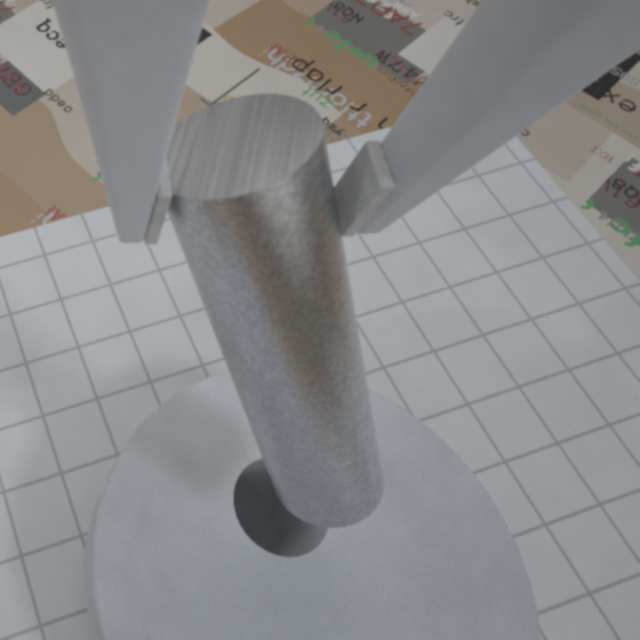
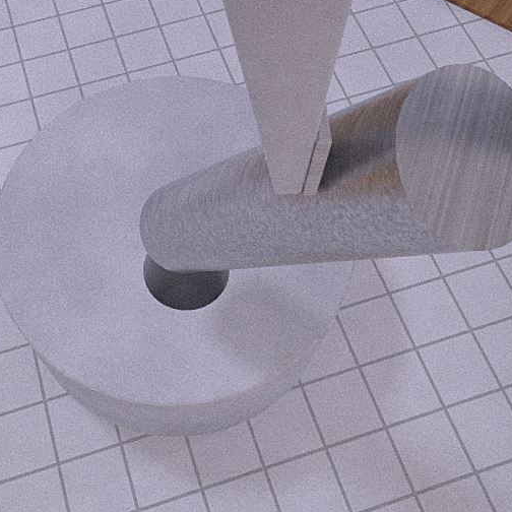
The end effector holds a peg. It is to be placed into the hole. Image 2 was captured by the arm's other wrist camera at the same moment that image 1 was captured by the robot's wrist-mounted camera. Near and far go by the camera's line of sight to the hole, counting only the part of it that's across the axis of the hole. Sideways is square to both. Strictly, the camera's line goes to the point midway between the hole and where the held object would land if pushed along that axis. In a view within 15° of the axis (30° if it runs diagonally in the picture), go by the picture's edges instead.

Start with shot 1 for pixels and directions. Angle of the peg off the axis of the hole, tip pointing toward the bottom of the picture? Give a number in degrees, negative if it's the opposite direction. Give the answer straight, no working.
26
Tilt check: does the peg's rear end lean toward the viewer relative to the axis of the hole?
Yes
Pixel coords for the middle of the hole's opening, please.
(281, 505)
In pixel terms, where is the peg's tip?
(325, 477)
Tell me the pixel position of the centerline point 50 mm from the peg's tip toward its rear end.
(295, 368)
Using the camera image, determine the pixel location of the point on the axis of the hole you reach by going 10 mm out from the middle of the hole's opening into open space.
(291, 501)
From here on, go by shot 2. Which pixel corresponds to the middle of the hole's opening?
(186, 269)
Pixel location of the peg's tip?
(183, 226)
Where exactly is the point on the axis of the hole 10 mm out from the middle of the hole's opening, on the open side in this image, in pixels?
(185, 257)
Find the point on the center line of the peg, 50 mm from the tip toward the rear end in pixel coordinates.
(264, 207)
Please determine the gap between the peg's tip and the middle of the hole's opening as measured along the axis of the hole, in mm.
38.3 mm
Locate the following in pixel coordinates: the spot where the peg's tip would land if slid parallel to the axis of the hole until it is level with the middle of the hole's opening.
(185, 276)
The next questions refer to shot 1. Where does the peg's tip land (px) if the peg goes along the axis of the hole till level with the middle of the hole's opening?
(280, 496)
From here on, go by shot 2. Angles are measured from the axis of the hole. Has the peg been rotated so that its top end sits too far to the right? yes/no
yes
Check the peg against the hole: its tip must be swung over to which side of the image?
Right
